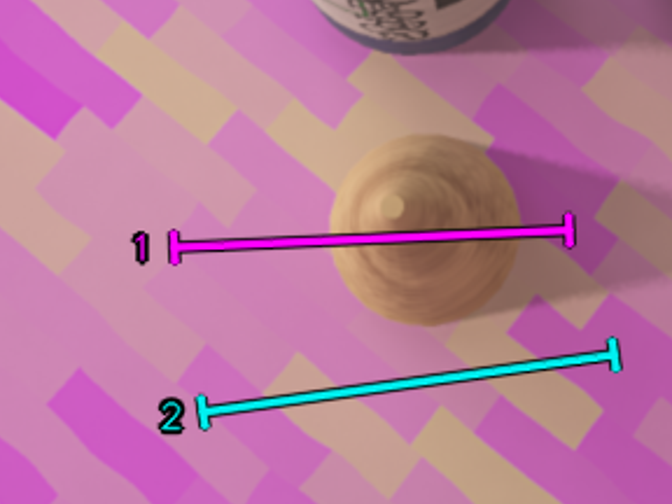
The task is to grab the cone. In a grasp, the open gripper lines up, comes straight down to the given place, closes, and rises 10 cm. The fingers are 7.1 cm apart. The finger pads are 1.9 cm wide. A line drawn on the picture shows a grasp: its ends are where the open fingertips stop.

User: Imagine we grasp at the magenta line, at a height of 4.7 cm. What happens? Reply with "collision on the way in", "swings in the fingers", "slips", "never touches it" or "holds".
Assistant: holds
